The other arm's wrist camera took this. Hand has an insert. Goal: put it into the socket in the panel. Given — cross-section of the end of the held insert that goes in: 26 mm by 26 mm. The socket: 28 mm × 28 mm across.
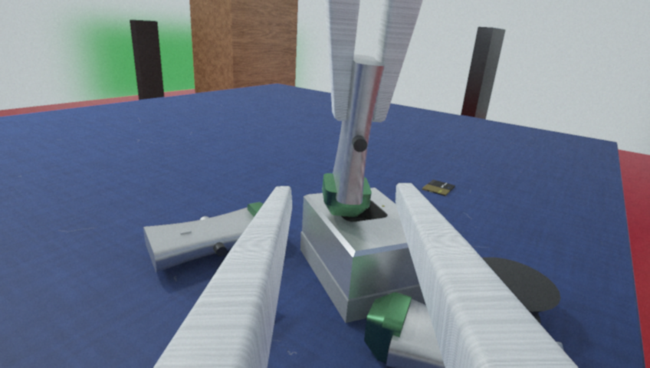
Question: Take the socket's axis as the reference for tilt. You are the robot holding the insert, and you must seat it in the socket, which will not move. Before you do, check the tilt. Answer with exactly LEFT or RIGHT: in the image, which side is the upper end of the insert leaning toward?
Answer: RIGHT
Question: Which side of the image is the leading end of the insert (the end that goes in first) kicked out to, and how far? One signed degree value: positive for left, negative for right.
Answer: 3°
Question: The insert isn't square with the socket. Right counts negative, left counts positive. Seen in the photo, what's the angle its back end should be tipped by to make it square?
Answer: 3°
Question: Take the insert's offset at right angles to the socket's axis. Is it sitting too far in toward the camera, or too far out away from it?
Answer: Too far in toward the camera
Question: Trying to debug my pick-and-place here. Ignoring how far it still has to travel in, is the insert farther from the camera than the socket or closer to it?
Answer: Closer
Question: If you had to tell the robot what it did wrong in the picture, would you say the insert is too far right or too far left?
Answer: I'd say it's too far left.
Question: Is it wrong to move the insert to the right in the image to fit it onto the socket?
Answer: No
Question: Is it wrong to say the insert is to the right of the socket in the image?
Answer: Yes
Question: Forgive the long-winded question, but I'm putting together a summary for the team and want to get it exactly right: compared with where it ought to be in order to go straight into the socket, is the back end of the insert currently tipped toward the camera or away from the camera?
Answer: Toward
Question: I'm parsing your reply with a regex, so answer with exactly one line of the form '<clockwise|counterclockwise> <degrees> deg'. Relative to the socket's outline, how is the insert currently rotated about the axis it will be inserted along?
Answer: clockwise 18 deg
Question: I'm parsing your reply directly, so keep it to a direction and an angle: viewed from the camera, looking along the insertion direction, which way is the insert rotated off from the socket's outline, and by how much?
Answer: clockwise 18°
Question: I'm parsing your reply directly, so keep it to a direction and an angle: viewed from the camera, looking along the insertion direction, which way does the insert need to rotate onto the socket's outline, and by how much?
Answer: counterclockwise 18°
